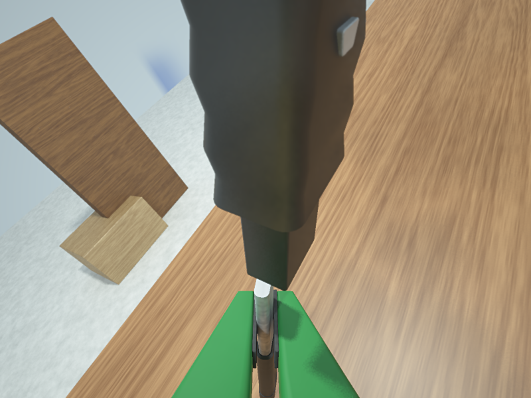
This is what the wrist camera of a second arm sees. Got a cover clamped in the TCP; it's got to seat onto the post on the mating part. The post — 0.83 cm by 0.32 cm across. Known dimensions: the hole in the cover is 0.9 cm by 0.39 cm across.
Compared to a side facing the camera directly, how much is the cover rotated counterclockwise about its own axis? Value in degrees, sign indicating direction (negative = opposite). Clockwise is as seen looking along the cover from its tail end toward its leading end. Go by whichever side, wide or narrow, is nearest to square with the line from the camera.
-25

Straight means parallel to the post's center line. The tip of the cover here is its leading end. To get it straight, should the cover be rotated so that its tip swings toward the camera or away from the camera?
Toward the camera

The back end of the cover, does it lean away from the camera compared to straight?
No

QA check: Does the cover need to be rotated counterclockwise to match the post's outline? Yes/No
Yes

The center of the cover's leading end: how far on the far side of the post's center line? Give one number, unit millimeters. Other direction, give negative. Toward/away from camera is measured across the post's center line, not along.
-2.2

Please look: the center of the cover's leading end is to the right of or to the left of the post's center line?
Right

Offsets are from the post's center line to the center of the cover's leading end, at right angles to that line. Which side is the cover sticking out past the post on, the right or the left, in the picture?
right
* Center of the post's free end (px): (264, 279)
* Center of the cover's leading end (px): (282, 256)
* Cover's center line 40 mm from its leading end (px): (286, 12)
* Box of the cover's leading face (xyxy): [245, 225, 315, 293]
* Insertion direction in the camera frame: [0.02, 0.74, 0.67]
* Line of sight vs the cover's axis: 36°
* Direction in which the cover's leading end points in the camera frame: [0.03, 0.72, 0.69]
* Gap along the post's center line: 10.9 mm
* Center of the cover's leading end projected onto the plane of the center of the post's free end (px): (281, 288)
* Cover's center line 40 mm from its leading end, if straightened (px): (287, 9)
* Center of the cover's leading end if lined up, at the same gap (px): (262, 246)
